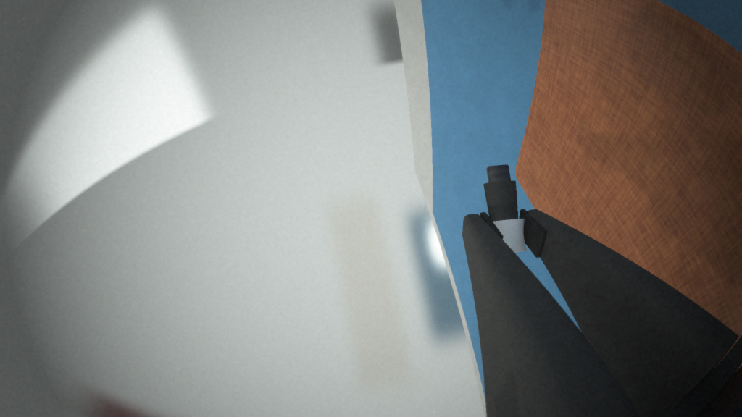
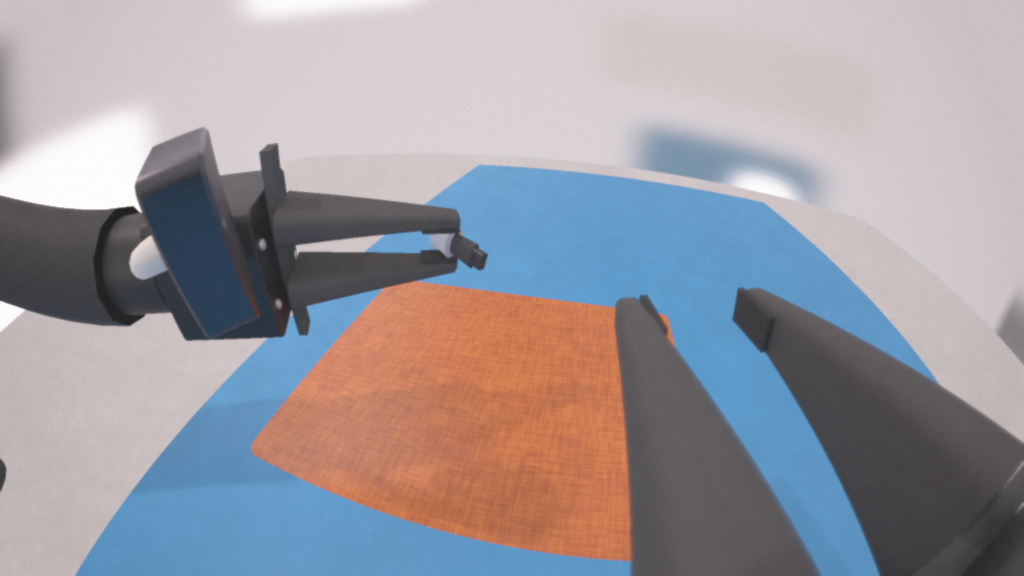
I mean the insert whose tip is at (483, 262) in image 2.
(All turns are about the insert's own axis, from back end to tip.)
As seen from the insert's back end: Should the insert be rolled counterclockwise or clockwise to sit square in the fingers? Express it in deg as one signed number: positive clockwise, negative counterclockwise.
11
